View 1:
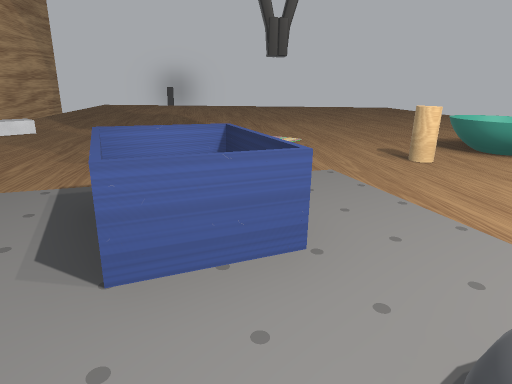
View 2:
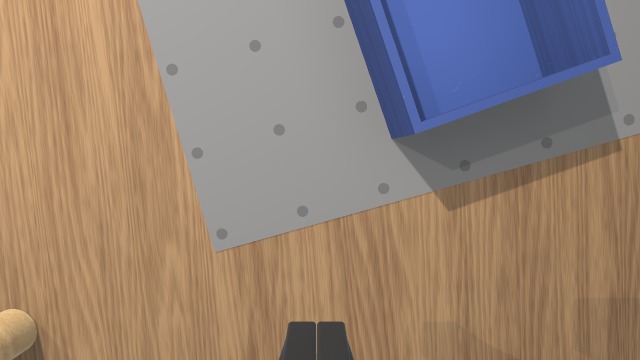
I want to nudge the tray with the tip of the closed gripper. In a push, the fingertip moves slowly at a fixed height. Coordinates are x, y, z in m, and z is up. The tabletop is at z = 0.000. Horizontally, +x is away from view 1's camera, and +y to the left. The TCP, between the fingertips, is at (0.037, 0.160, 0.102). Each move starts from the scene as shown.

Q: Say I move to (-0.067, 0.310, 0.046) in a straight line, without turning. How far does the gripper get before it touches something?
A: All the way

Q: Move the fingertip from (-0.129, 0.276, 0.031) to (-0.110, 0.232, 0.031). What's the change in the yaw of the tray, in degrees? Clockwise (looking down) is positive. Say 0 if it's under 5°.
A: 0

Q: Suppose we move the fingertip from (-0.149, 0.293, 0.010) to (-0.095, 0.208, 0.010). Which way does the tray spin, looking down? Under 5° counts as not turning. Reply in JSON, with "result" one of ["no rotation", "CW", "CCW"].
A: {"result": "no rotation"}
